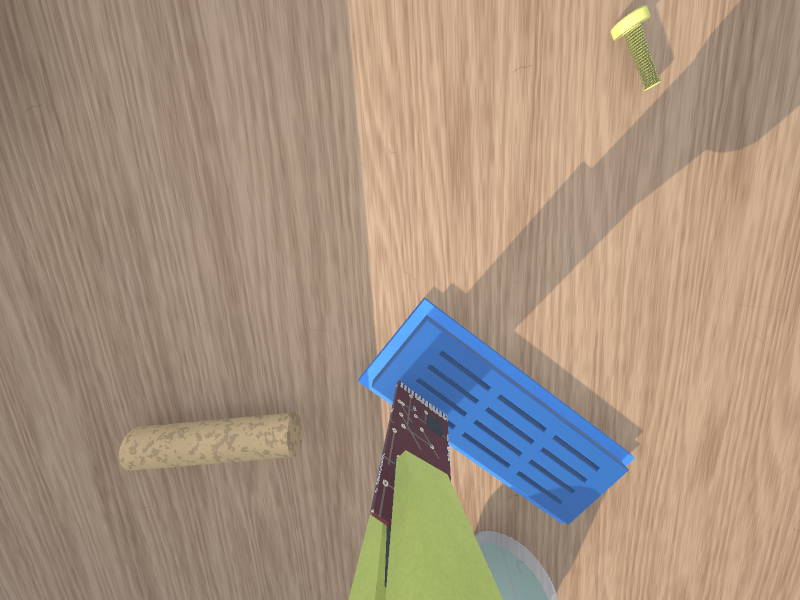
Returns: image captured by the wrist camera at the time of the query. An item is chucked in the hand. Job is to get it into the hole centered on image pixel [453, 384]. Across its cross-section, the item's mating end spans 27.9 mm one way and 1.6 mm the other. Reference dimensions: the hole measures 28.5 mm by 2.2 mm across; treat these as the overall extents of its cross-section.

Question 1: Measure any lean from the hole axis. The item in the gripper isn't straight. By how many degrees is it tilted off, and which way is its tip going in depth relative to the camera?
2.7°, tip toward the camera
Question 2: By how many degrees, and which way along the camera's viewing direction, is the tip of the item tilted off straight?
2.7° toward the camera
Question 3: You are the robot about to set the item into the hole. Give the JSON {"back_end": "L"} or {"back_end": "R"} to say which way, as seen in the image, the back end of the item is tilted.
{"back_end": "L"}
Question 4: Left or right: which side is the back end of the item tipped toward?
Left
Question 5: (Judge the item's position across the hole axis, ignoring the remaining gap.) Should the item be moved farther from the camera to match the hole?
No
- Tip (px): [422, 399]
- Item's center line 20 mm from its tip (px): [420, 429]
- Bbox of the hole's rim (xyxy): [427, 364, 479, 404]
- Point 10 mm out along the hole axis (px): [457, 396]
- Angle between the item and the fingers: 7.5 degrees
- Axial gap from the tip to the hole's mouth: 0.6 mm
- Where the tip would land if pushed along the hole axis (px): [422, 398]
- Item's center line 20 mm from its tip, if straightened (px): [424, 427]
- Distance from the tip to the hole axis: 15.6 mm
